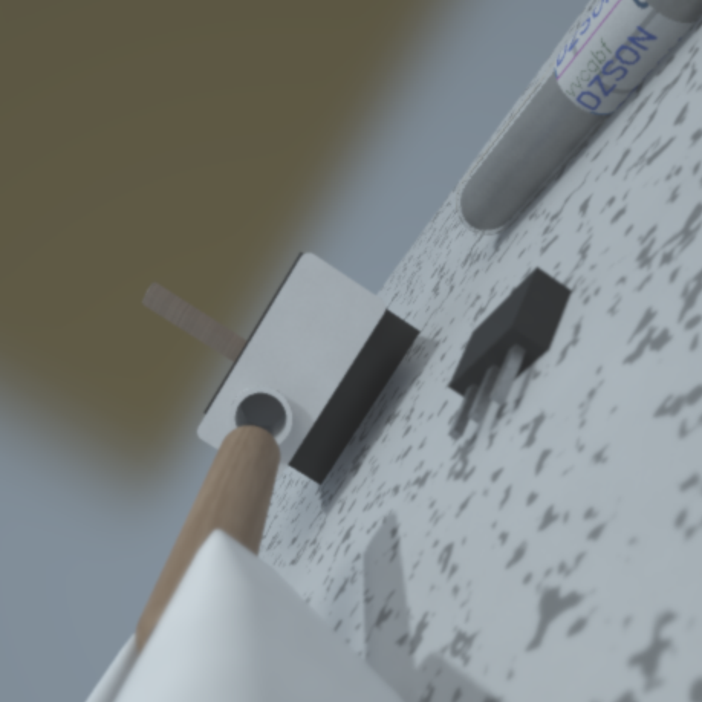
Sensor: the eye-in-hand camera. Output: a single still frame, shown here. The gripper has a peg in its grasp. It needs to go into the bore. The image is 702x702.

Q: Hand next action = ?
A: Swing the peg's tail end 4 degrees to the right and 7 degrees toward the top of the picture, pivoting on its leading end. Shift the peg 2 mm toward the bottom of the picture. Then push it straight in.
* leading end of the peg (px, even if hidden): (250,453)
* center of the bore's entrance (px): (260,418)
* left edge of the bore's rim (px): (234,418)
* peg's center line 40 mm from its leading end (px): (230,513)
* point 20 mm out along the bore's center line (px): (259,427)
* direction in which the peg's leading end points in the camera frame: [0.05, -0.38, 0.92]
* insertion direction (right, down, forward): [-0.01, -0.27, 0.96]
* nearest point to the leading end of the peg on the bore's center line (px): (253,461)
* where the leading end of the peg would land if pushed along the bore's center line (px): (258,412)
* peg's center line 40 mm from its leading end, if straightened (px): (243,488)
